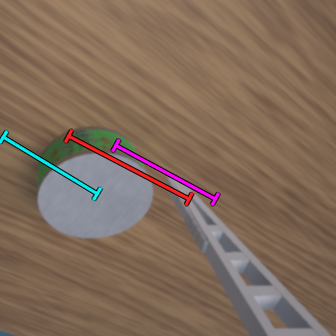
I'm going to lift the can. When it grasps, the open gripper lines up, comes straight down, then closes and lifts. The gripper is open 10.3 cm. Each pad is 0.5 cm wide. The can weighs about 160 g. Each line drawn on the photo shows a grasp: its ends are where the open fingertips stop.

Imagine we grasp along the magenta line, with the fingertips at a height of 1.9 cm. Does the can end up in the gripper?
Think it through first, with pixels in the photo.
Open fingertips: [115, 145] and [215, 199]
Way in: a finger hits the can at [117, 160].
Answer: No.
